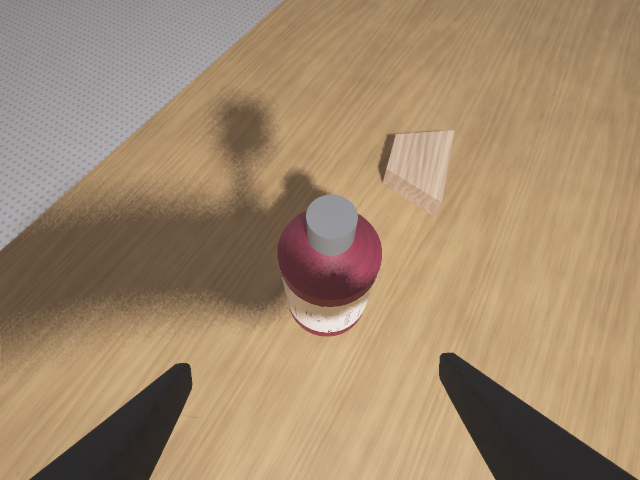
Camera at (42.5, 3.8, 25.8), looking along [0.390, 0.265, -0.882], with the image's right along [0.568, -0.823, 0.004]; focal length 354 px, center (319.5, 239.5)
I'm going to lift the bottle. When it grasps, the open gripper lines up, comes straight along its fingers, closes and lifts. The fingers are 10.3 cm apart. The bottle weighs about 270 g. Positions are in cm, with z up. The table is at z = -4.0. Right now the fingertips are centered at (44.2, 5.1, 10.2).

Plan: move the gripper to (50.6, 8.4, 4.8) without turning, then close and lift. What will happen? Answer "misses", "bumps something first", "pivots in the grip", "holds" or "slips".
holds

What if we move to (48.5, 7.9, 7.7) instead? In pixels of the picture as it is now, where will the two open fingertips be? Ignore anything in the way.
(224, 281) and (412, 275)

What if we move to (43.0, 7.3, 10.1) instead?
(133, 367) and (378, 358)

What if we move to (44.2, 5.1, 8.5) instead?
(203, 380) and (427, 371)

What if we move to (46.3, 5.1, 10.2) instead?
(226, 332) and (460, 323)

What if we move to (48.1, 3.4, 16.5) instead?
(262, 262) and (617, 251)

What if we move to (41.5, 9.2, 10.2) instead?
(73, 372) and (322, 362)

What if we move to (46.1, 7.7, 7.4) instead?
(197, 320) and (393, 313)

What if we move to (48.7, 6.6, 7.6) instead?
(245, 292) and (435, 285)
